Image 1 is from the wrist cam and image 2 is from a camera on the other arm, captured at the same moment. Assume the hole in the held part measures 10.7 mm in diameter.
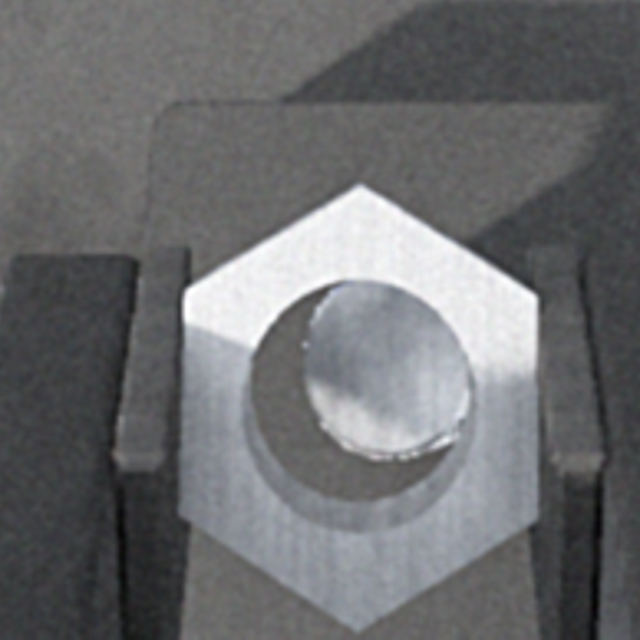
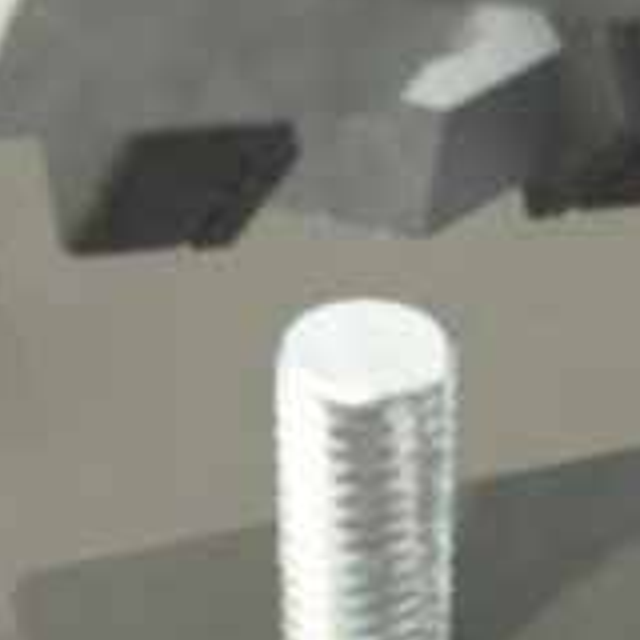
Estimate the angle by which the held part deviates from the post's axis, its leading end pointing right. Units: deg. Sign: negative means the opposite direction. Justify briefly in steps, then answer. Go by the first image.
Leading end at x=359, y=382
10 mm back along its center line: x=359, y=408
If it were straight, that would be at x=339, y=381
The difference has a component of 19.5 px right
At about 22.34 px/mm, that's 19.5 / 22.34 = 0.9 mm
Its rear end leans asin(0.9 / 10) = 5° that way, so its leading end points left
Final answer: -5
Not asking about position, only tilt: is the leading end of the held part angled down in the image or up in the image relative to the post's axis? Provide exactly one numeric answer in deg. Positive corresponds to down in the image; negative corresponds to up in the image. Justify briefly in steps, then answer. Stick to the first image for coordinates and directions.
Leading end at x=359, y=382
10 mm back along its center line: x=359, y=408
If it were straight, that would be at x=339, y=381
The difference has a component of 26.4 px down in the image
At about 24.41 px/mm, that's 26.4 / 24.41 = 1.1 mm
Its rear end leans asin(1.1 / 10) = 6° that way, so its leading end points up in the image
Final answer: -6
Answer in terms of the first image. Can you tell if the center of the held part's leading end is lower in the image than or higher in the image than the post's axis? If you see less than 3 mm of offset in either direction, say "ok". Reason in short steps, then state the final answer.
Leading end at x=359, y=382, post at x=389, y=361
Gap along the axis ≈ 14.4 mm
Pushed straight on, it lands at x=382, y=383
Its miss has a component of 22.5 px down in the image
Scale that way ≈ 19.75 px/mm
Offset = 22.5 / 19.75 = 1.1 mm
Final answer: ok
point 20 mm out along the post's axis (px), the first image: x=356, y=355
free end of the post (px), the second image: x=365, y=346
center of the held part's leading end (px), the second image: x=365, y=138
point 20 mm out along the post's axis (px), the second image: x=364, y=32
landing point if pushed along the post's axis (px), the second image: x=366, y=358
